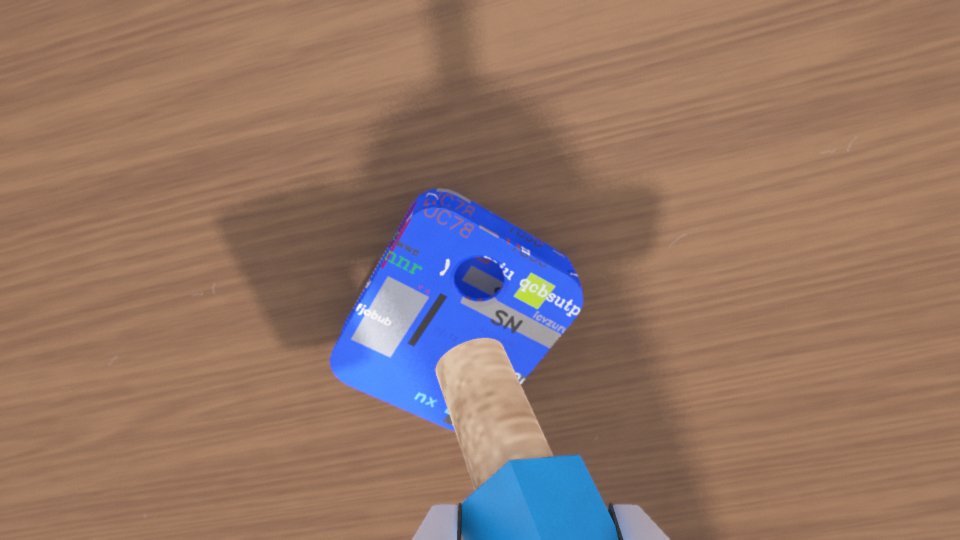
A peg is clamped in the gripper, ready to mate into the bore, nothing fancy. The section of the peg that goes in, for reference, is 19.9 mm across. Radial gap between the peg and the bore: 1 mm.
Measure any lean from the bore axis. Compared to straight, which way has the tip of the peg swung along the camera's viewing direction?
Toward the camera
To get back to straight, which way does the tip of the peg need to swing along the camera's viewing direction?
Away from the camera
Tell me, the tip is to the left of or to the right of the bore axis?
Left
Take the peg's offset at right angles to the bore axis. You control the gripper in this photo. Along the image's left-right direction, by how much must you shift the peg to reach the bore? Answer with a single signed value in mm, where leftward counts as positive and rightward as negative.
-2.6 mm
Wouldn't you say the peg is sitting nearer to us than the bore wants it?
Yes
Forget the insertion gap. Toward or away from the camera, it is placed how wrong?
Too much toward the camera
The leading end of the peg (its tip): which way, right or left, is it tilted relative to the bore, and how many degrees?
Left, 20°
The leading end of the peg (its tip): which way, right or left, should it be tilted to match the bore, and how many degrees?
Right, 20°
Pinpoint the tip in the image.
(470, 360)
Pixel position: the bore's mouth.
(479, 281)
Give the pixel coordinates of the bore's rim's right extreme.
(504, 282)
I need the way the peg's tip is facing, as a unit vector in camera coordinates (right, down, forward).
[-0.33, -0.69, 0.64]
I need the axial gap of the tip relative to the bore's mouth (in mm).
73.9
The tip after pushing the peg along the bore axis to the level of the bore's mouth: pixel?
(473, 247)
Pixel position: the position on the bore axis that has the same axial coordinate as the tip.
(478, 404)
